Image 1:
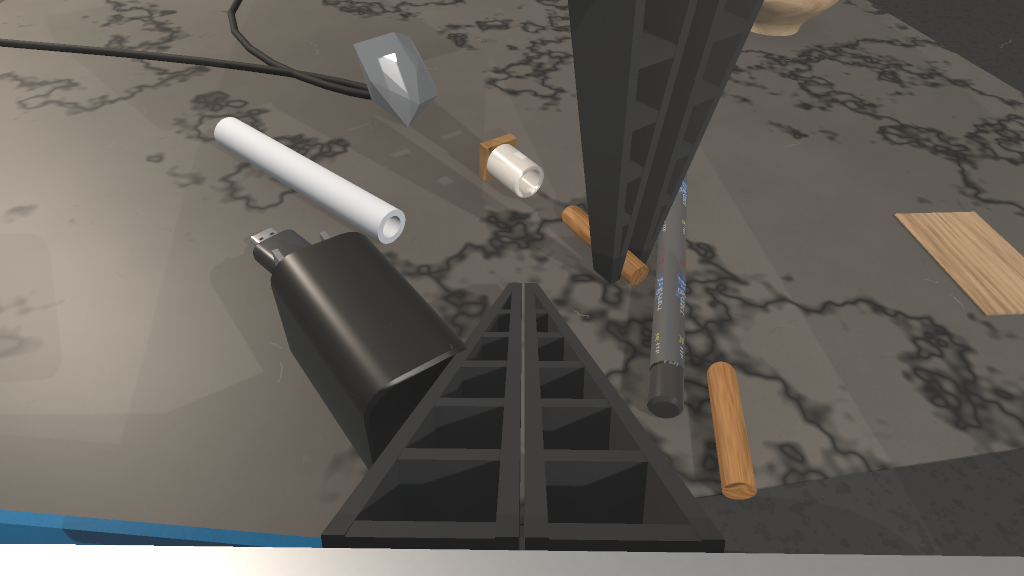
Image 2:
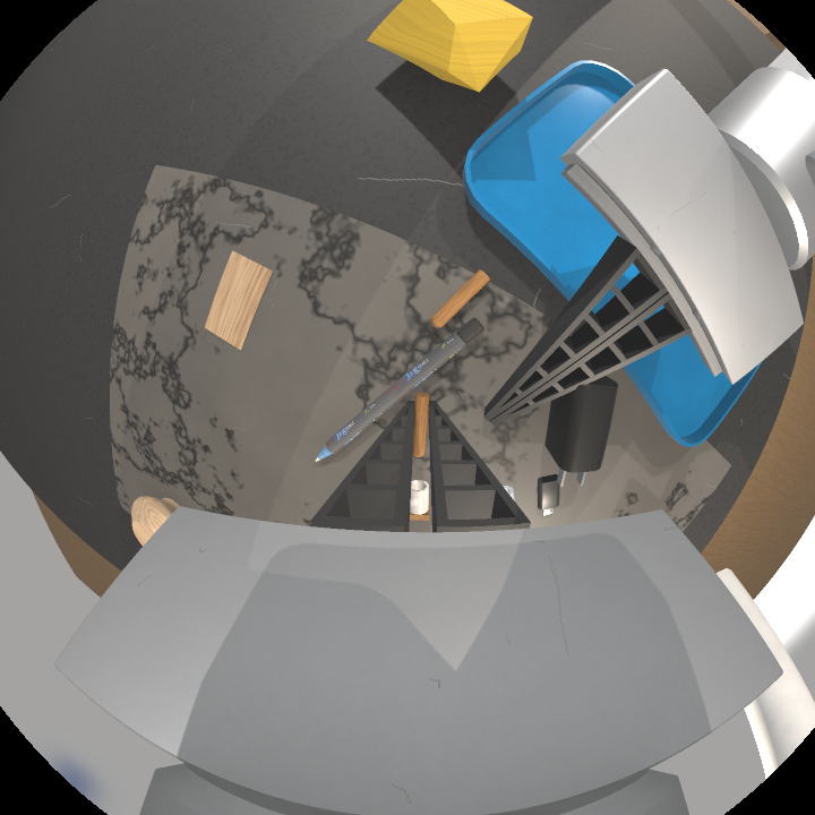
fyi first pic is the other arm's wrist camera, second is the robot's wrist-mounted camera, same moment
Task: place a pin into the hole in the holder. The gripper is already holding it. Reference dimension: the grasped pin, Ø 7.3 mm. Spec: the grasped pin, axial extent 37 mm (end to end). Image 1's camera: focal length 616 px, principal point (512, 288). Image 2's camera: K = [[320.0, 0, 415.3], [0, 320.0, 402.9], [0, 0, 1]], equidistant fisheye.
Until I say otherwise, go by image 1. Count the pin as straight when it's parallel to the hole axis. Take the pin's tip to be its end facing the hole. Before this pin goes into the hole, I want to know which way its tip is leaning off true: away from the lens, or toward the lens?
Away from the lens
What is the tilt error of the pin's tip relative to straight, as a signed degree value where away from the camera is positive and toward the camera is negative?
+1.6°
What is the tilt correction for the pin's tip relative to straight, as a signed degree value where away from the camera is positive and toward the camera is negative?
-1.6°
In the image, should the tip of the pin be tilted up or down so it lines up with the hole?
down
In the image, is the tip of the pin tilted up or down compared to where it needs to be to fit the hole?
up
